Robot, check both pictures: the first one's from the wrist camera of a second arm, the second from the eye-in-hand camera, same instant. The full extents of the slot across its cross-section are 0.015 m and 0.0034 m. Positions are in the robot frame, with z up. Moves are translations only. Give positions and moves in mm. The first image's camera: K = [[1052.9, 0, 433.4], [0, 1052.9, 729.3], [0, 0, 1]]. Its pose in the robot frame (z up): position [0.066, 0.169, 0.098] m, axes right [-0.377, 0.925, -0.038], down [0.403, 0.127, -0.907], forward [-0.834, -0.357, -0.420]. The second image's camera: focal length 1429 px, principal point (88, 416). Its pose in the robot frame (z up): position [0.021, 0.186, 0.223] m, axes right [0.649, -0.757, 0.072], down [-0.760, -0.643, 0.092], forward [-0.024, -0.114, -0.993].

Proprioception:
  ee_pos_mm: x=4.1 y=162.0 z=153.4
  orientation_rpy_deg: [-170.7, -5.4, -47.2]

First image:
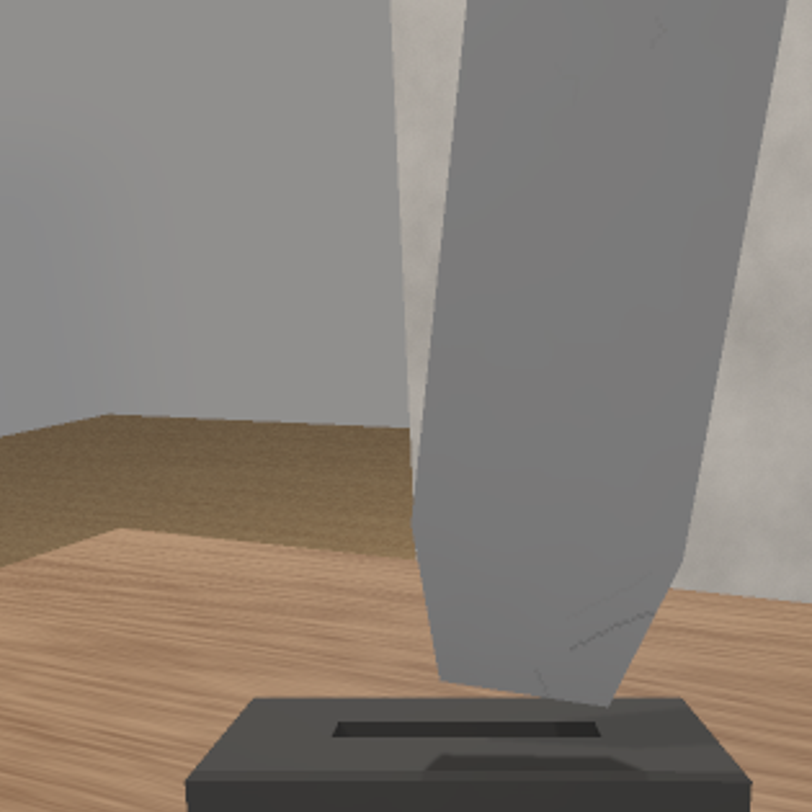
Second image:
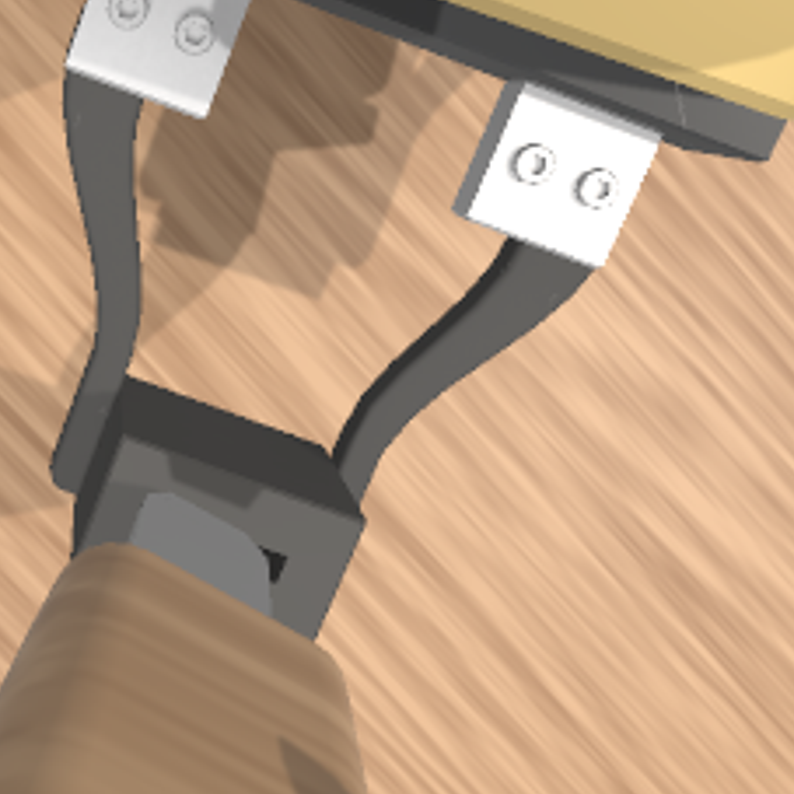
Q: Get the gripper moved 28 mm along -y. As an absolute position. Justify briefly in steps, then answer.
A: Now at x=4.1 y=162.0 z=153.4
Move by x=0.0 y=-28.0 z=0.0
x: 4.1 + 0.0 = 4.1
y: 162.0 - 28.0 = 134.0
z: 153.4 + 0.0 = 153.4
Answer: x=4.1 y=134.0 z=153.4

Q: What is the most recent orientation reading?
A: [-170.7, -5.4, -47.2]
